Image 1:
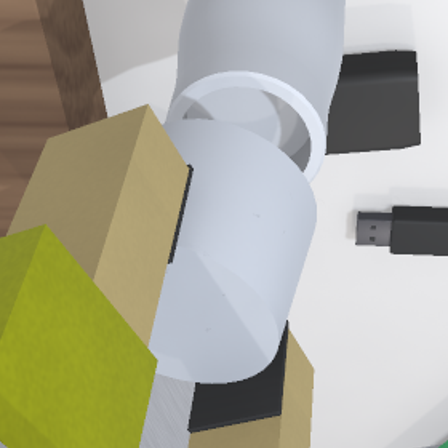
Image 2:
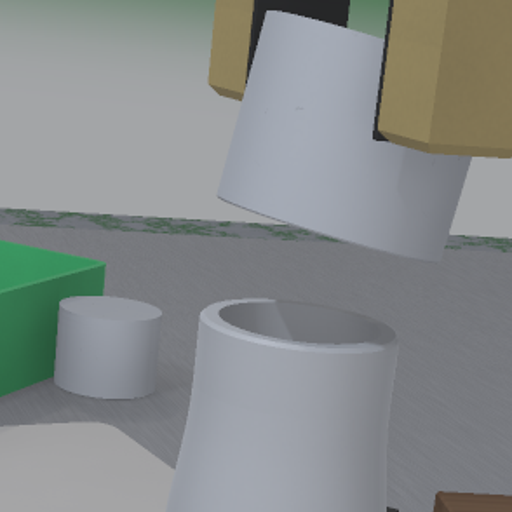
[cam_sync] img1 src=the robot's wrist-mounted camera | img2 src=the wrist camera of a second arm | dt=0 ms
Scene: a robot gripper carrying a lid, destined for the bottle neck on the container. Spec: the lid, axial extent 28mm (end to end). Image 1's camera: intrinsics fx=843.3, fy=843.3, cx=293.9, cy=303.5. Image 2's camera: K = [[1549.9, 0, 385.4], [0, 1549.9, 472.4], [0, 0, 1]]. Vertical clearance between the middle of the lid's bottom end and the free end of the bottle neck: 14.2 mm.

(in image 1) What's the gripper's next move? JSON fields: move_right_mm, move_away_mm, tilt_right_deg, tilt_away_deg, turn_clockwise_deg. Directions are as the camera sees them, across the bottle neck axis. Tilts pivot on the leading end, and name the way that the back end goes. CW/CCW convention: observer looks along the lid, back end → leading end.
{"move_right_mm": 2.4, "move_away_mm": -1.7, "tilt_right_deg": 9, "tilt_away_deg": -6, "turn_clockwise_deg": 0}
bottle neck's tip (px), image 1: (244, 145)
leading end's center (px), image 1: (221, 198)
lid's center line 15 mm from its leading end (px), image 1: (195, 259)
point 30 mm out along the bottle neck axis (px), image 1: (225, 254)
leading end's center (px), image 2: (328, 229)
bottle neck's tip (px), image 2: (300, 322)
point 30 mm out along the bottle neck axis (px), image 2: (325, 121)
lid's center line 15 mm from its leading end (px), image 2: (357, 131)
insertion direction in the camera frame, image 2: [-0.14, 0.94, 0.31]
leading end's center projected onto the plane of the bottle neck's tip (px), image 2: (317, 321)
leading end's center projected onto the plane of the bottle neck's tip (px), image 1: (230, 150)
